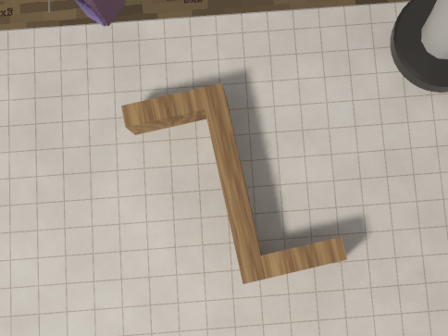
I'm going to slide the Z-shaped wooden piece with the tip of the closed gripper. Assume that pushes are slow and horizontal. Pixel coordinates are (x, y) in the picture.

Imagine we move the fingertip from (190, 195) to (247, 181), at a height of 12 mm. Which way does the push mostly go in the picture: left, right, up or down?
right

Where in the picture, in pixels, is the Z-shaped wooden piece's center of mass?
(233, 183)

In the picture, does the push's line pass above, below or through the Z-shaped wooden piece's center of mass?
Through it

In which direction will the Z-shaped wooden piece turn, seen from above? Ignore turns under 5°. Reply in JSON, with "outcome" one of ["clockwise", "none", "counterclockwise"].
{"outcome": "none"}
